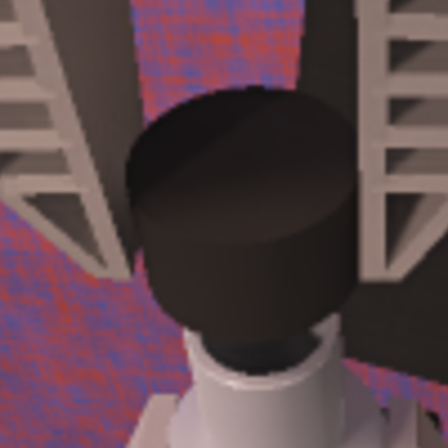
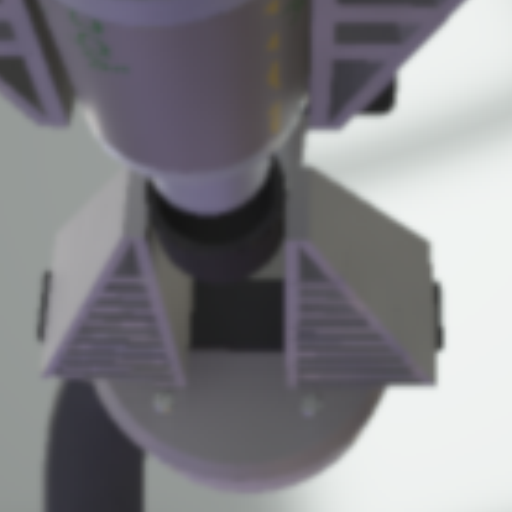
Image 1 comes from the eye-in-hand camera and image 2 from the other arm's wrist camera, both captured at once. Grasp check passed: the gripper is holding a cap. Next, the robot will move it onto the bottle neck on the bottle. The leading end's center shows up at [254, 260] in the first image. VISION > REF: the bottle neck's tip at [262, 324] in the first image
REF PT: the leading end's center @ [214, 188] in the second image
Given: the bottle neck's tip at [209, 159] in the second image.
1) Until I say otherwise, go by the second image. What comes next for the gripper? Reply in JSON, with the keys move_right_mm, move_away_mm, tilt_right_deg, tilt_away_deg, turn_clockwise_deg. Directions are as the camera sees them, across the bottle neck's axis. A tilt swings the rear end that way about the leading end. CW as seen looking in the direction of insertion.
{"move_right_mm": 0.0, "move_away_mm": 0.0, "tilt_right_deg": 0, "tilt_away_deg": 0, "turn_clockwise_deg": 0}
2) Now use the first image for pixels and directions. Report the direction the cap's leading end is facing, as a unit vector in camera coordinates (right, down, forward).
[-0.02, 0.65, 0.76]
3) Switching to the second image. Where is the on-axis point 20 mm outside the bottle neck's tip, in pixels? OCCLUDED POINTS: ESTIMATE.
[219, 210]
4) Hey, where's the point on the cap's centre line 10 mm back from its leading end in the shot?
[219, 212]
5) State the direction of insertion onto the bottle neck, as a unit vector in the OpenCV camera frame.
[0.03, -0.47, -0.88]
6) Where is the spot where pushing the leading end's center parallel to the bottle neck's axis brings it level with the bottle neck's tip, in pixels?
[209, 159]
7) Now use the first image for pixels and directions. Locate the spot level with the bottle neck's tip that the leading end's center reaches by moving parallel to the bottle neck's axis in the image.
[262, 324]
